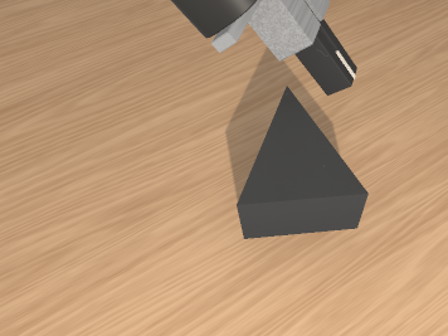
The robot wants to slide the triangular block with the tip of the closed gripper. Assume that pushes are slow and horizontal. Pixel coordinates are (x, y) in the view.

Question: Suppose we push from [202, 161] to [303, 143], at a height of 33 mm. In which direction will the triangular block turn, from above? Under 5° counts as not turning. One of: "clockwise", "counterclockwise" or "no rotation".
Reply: clockwise
